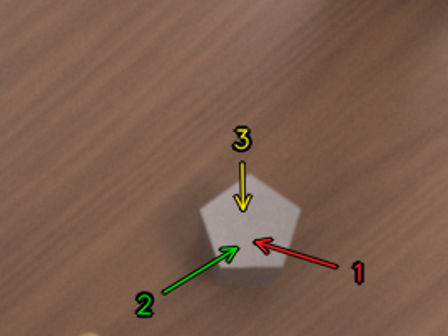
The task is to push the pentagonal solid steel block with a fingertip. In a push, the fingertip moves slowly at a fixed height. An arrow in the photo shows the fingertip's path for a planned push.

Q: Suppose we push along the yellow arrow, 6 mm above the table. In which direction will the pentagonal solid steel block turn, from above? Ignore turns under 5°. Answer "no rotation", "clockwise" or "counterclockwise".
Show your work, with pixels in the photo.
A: The push goes from (242, 163) to (243, 209).
In the photo, it goes mostly down.
The center of mass is at (246, 236). Projected to the push's height, it's at (244, 243).
The push's line passes through the center of mass.
Pushing down, through the center of mass, slides it with almost no turn.
Answer: no rotation
